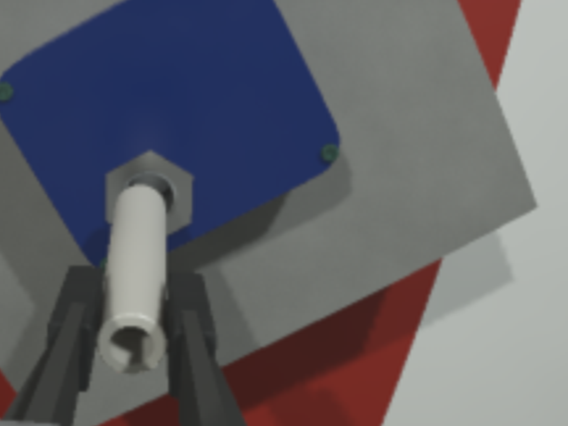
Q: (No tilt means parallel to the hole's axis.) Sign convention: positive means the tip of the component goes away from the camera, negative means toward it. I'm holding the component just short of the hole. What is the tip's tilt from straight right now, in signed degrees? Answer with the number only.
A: -3.0

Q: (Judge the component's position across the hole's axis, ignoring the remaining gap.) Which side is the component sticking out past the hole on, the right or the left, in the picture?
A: left
